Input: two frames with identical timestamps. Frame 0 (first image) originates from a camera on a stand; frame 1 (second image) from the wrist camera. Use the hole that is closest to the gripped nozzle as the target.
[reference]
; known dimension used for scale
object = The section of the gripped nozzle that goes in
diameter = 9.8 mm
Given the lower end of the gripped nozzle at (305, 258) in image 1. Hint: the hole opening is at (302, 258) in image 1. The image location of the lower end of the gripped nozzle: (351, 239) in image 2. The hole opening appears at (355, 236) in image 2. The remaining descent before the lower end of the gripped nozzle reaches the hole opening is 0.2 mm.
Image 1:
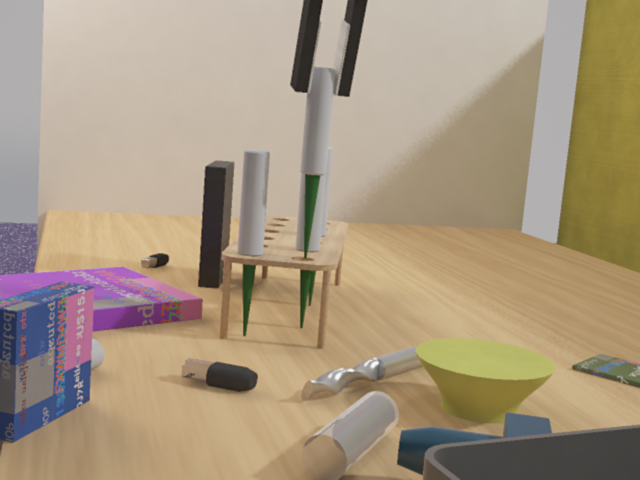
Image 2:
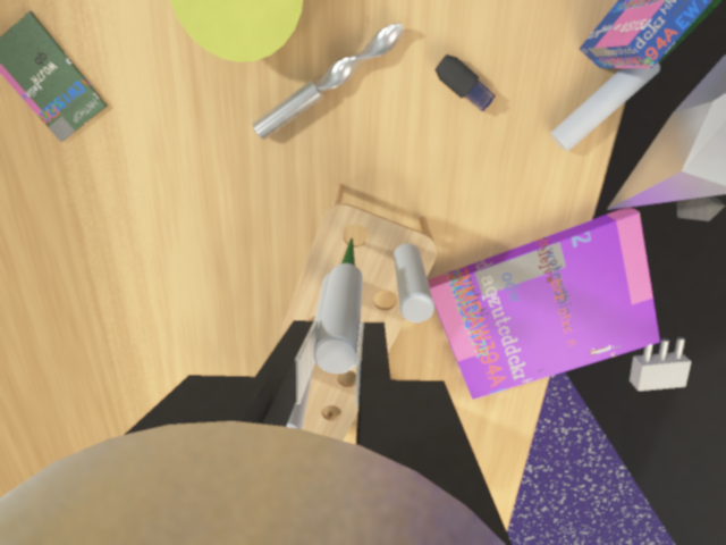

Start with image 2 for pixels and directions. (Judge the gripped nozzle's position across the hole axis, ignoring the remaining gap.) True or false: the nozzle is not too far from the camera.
False

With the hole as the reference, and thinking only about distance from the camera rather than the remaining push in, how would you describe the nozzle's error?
Further from the camera than the target
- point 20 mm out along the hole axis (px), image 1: (305, 227)
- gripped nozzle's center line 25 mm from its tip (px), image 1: (308, 218)
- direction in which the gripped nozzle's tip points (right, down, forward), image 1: [-0.09, 0.98, 0.16]
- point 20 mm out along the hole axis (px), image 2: (354, 248)
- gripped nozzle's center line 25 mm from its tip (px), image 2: (349, 255)
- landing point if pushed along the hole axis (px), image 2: (351, 239)
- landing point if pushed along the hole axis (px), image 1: (305, 258)

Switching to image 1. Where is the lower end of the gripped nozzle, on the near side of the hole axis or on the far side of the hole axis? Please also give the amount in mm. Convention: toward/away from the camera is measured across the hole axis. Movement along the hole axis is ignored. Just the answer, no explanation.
2.8 mm to the far side

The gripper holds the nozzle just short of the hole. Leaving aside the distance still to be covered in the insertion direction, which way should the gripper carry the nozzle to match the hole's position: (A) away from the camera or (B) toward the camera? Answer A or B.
B
